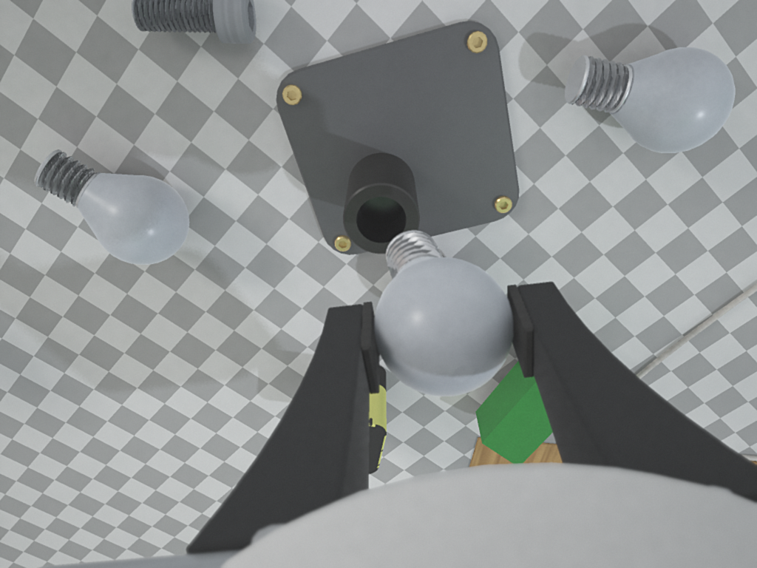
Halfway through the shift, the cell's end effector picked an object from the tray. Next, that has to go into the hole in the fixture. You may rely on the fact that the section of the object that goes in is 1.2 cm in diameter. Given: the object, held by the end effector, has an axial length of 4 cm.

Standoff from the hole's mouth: 18.8 mm
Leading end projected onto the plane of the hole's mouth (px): (407, 218)

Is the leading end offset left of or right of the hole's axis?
Right
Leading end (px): (410, 252)
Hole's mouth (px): (381, 220)
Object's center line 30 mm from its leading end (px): (447, 336)
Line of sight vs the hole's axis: 24.0 degrees
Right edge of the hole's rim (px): (406, 219)
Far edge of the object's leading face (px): (410, 273)
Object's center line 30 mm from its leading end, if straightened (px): (418, 330)
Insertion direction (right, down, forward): [0.00, -0.52, 0.86]

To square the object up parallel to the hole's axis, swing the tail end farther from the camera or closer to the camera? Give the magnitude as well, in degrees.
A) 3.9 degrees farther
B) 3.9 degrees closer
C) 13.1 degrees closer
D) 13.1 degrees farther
B

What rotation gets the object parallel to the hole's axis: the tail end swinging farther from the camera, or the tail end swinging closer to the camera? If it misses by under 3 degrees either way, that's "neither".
Closer

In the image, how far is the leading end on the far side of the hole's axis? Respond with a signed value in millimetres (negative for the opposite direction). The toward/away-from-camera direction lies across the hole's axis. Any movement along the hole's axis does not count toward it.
-0.2
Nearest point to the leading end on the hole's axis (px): (381, 254)
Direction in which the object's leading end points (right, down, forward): [-0.18, -0.56, 0.81]
